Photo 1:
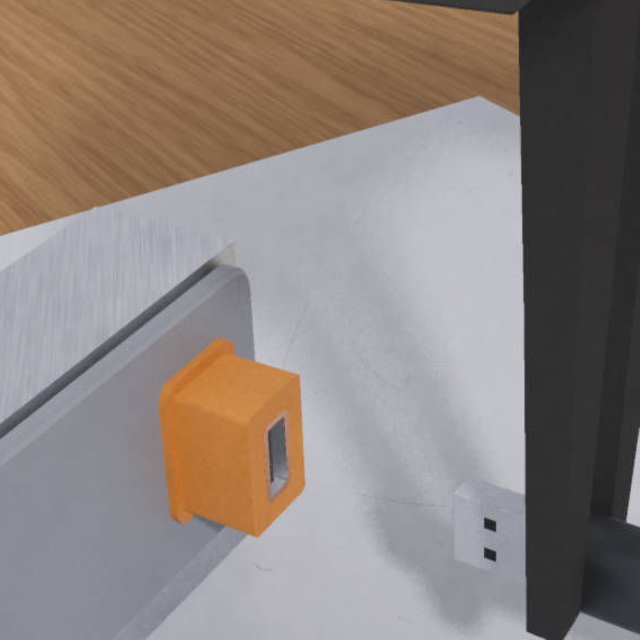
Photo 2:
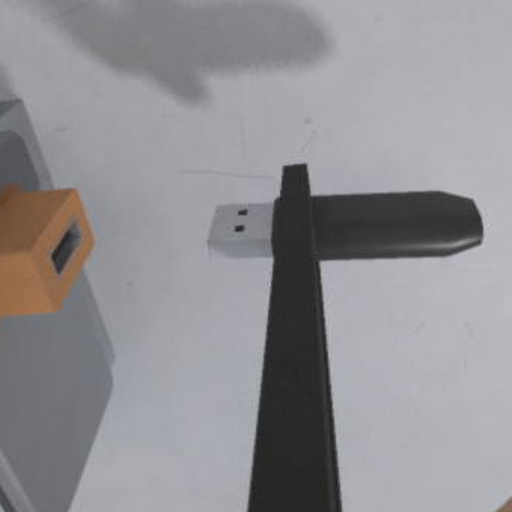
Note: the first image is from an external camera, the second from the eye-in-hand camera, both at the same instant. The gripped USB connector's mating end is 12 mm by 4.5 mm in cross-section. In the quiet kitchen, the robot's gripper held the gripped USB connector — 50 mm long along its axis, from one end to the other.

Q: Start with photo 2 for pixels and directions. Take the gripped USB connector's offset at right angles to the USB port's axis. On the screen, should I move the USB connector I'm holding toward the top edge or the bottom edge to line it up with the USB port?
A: bottom

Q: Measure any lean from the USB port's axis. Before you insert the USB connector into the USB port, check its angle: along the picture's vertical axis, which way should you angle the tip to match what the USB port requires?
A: Down

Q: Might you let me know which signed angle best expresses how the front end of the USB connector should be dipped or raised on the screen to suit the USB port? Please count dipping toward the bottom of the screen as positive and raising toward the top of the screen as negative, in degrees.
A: +2°
